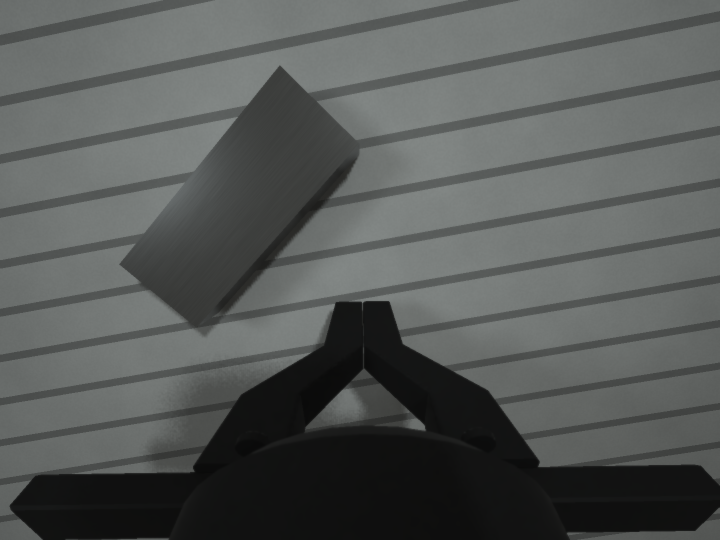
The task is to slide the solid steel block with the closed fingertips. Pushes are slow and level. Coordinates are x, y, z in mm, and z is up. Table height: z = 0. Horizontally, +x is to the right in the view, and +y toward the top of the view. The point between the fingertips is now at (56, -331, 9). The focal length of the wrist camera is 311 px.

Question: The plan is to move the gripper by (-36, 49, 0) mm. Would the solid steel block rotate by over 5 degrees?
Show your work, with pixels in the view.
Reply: The push goes from (362, 313) to (255, 172).
In the view, it goes mostly up.
The center of mass is at (244, 206).
The push's line passes right of the center of mass.
Pushing up, right of the center of mass, turns it counterclockwise.
Answer: Yes.

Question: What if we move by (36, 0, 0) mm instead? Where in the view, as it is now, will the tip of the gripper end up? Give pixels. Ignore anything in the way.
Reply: (461, 313)
